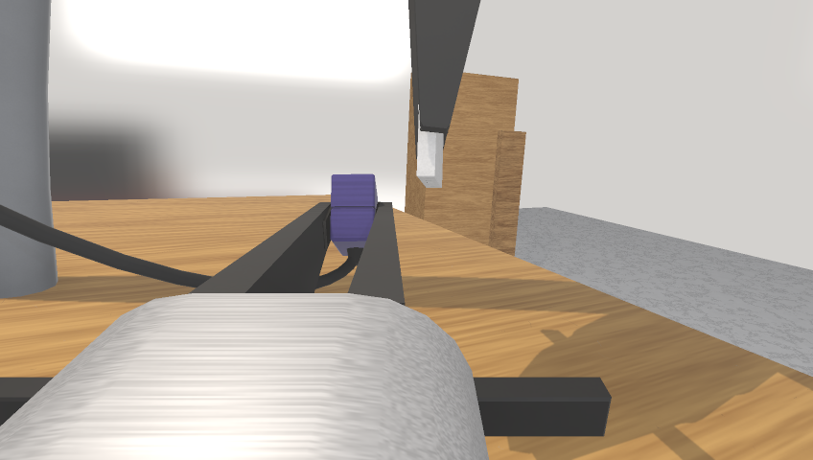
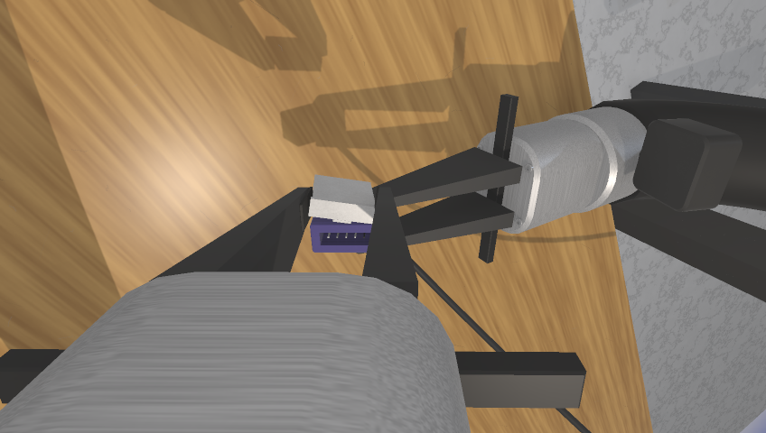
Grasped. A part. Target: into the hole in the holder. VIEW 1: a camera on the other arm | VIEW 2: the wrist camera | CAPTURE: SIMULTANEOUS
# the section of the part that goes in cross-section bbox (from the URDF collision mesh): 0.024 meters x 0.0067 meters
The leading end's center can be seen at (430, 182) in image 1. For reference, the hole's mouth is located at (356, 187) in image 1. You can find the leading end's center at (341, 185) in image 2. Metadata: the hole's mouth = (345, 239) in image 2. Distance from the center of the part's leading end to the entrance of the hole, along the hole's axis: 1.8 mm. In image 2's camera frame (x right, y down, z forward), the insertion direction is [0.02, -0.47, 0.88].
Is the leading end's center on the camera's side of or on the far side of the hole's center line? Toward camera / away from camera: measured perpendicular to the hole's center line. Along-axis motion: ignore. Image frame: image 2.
camera's side

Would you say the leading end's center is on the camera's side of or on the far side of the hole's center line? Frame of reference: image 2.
camera's side

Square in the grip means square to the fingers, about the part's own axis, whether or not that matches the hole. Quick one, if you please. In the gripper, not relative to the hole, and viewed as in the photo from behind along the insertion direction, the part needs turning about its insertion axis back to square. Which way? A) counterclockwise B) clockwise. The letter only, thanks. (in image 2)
A

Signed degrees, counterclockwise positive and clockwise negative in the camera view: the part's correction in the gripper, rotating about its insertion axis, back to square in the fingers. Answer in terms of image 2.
11.7°

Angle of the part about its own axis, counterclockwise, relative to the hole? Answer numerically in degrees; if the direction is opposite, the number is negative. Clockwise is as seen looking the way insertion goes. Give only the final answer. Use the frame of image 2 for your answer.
-11.9

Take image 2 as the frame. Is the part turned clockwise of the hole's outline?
Yes.

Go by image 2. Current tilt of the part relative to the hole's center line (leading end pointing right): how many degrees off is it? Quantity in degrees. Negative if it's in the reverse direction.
-6.8

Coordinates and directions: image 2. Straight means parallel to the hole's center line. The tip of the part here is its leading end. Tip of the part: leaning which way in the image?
Left
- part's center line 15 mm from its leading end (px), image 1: (431, 145)
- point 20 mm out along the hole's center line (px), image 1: (356, 139)
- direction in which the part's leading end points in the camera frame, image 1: [-0.04, 0.99, -0.10]
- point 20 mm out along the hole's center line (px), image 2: (341, 264)
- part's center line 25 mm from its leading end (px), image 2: (343, 209)
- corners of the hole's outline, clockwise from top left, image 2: (319, 232), (371, 232), (372, 245), (320, 245)
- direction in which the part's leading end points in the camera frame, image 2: [-0.12, -0.42, 0.90]
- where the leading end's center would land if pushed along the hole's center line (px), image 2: (342, 183)
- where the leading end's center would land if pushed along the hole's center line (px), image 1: (430, 187)
